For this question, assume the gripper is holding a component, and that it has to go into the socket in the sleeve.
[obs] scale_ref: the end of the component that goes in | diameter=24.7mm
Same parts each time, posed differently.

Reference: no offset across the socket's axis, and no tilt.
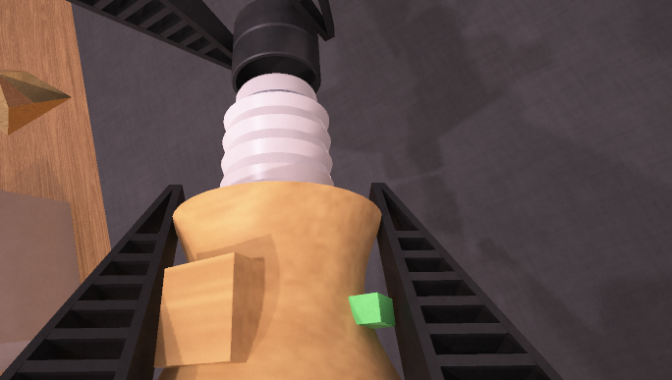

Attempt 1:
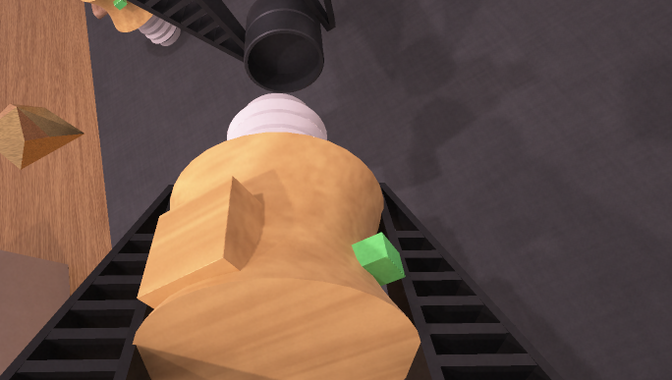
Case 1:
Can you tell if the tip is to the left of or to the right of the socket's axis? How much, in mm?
2.6 mm left
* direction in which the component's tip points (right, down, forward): [-0.01, -0.66, 0.75]

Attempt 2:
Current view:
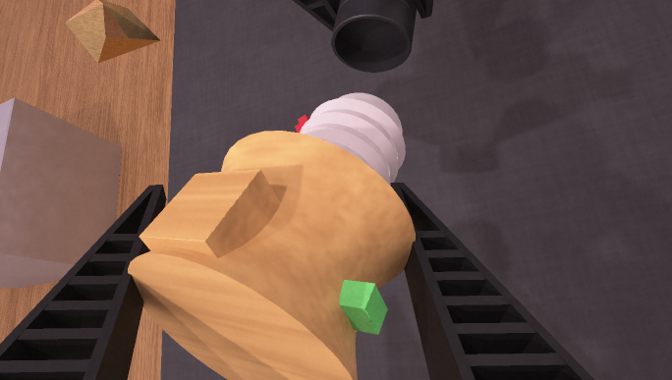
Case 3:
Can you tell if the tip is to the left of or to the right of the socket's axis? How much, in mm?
2.9 mm right
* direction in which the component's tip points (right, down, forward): [0.46, -0.64, 0.62]

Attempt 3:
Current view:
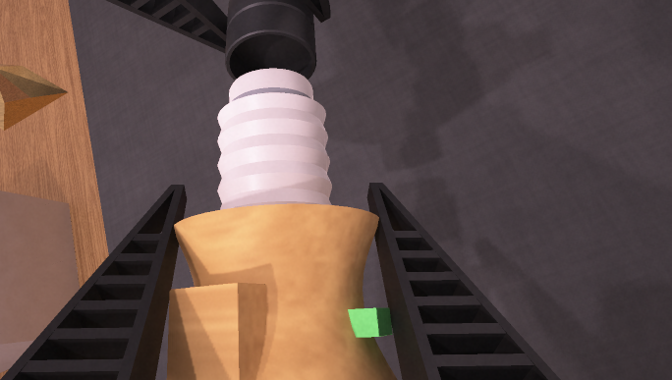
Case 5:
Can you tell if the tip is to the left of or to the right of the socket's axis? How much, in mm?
0.0 mm
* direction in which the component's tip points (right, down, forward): [-0.04, -0.95, 0.31]

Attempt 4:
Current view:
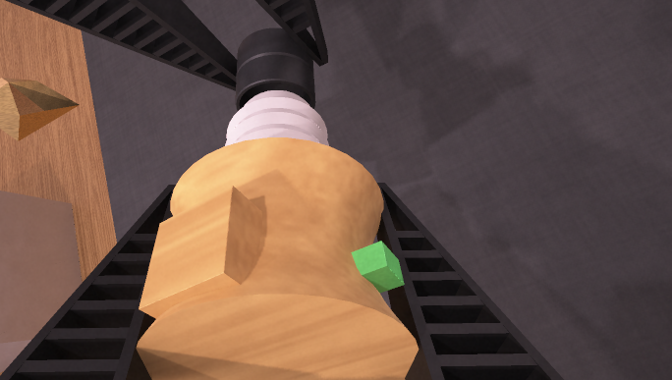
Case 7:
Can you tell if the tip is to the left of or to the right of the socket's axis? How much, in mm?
0.5 mm right
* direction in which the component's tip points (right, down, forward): [-0.01, -0.69, 0.72]

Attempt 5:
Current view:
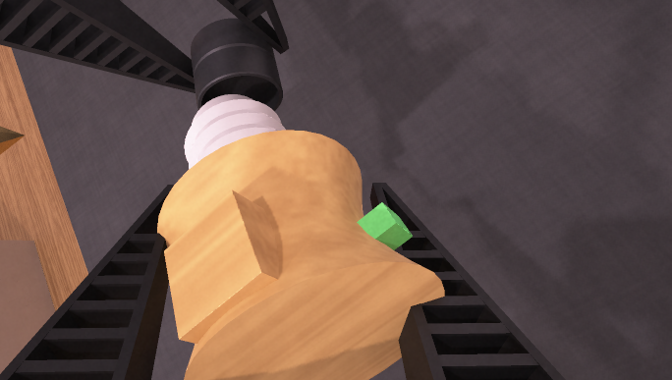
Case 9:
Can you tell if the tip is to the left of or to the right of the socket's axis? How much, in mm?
5.3 mm left
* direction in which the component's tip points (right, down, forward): [-0.32, -0.64, 0.70]
